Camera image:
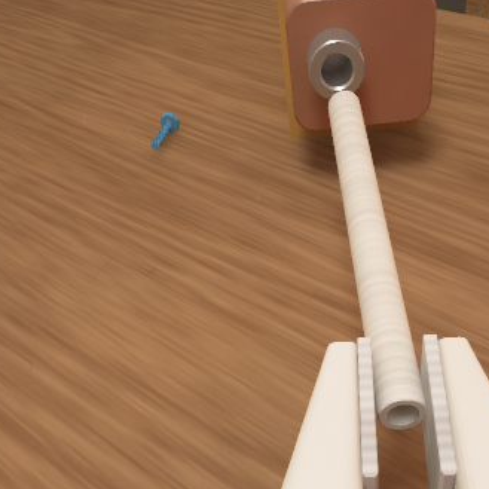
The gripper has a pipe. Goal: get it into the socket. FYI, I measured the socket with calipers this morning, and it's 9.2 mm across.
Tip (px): (343, 106)

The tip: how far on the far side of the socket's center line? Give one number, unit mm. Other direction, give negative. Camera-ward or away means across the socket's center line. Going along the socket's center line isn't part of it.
1

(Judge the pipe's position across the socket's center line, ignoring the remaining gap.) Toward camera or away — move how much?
1 mm toward the camera.

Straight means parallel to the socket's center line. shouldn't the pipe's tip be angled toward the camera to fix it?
no

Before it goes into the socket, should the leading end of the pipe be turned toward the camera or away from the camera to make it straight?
away
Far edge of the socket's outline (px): (340, 87)
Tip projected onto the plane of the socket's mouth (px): (337, 73)
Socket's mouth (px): (337, 71)
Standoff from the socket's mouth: 21 mm
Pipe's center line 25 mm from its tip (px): (353, 157)
